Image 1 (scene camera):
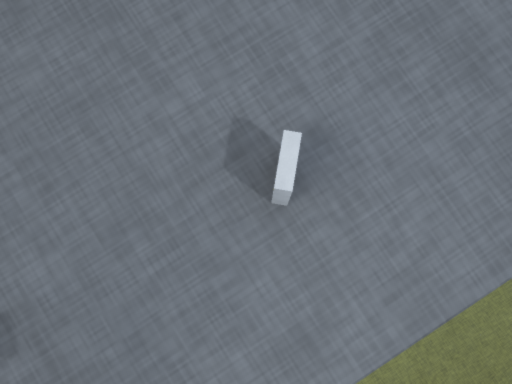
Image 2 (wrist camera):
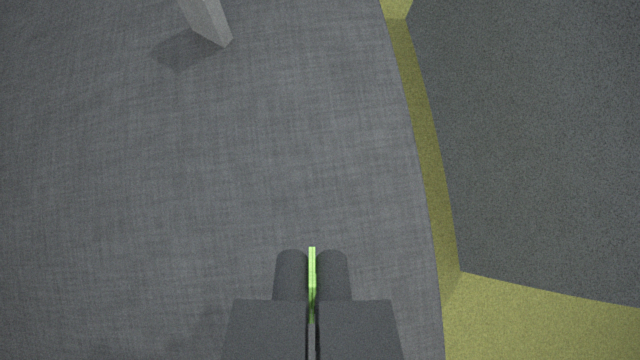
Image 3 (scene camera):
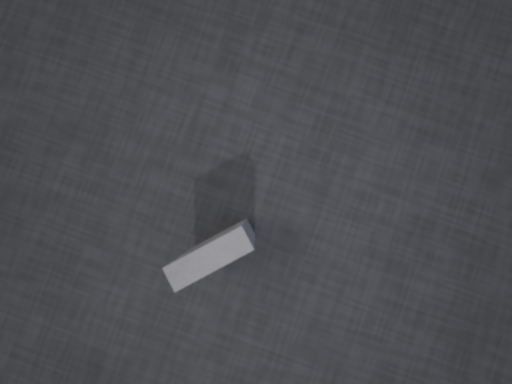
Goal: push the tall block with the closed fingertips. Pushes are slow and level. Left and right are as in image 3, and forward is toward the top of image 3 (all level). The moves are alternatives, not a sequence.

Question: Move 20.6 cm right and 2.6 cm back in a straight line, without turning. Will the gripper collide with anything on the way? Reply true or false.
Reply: false

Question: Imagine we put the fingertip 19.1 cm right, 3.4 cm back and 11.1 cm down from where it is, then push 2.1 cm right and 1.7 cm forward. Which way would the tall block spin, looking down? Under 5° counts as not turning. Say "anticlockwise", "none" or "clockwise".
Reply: none

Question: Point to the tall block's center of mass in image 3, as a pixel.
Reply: [218, 247]
